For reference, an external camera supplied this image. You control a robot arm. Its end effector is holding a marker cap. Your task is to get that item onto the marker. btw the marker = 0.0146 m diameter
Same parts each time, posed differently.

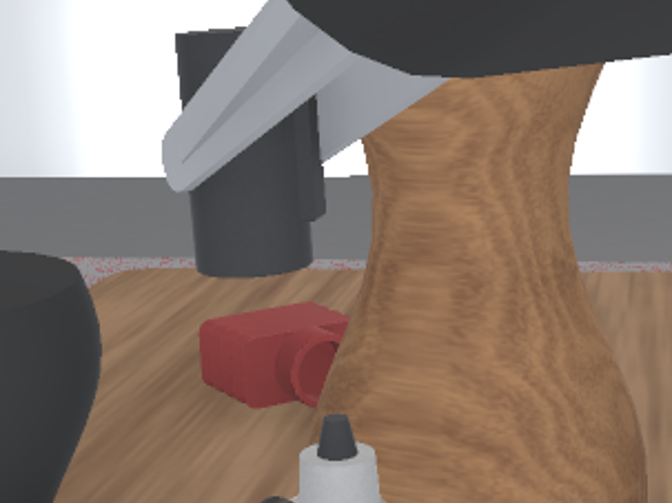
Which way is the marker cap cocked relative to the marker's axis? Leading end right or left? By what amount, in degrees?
1 deg right
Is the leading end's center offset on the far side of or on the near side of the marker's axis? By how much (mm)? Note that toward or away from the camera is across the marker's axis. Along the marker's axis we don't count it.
11.1 mm to the near side
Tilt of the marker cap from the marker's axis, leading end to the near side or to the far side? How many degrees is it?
1 deg to the near side
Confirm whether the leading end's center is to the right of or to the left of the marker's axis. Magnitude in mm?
12.1 mm left
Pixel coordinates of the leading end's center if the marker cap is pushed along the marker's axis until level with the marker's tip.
[265, 442]
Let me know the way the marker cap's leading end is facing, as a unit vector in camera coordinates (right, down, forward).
[0.07, 0.96, 0.25]

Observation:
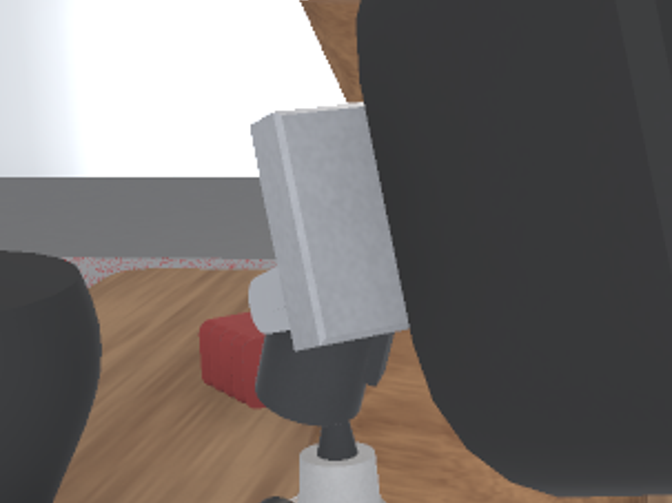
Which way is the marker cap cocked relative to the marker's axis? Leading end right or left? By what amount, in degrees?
13 deg left
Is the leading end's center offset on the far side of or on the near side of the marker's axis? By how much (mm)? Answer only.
2.7 mm to the far side
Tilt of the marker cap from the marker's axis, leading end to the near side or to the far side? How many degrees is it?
14 deg to the far side
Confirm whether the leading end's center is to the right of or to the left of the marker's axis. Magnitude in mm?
4.7 mm left
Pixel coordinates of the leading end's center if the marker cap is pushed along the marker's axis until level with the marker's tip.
[308, 414]
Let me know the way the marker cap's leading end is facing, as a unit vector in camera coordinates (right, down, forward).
[-0.19, 0.85, 0.49]

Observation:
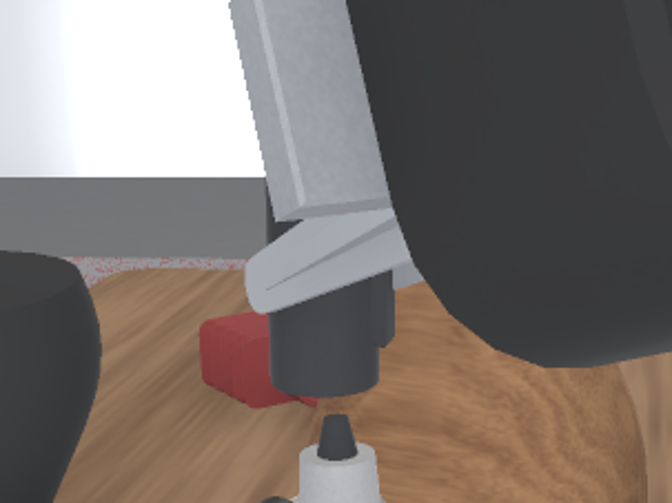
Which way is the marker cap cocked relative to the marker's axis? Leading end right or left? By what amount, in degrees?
2 deg left
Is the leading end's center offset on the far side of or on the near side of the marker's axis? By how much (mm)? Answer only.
0.7 mm to the far side
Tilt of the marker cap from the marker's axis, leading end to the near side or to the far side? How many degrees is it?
1 deg to the far side
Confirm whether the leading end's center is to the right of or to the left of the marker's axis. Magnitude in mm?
1.7 mm left
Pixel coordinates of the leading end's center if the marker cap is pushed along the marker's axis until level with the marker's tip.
[326, 416]
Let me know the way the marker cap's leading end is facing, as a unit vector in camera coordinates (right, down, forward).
[0.02, 0.96, 0.28]

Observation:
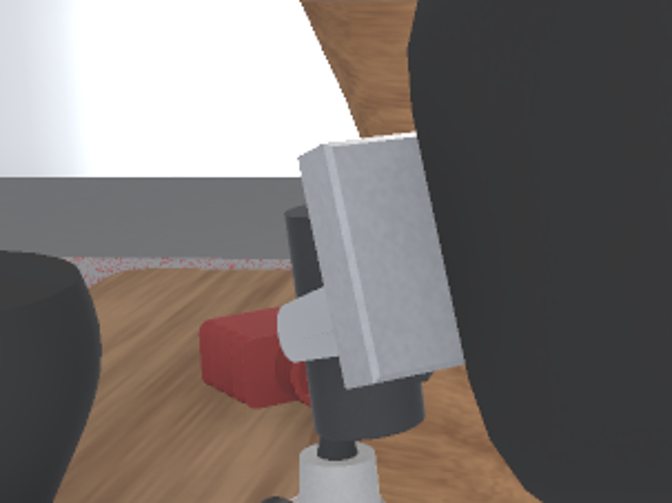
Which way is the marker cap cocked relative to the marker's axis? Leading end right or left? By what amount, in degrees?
5 deg right
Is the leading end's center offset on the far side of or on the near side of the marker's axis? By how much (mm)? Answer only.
6.6 mm to the near side
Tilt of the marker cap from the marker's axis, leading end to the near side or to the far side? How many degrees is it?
2 deg to the near side
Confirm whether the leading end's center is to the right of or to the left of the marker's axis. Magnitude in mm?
5.8 mm right
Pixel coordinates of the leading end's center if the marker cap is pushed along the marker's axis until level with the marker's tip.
[370, 428]
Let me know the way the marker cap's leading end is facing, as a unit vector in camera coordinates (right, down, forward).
[0.13, 0.96, 0.24]
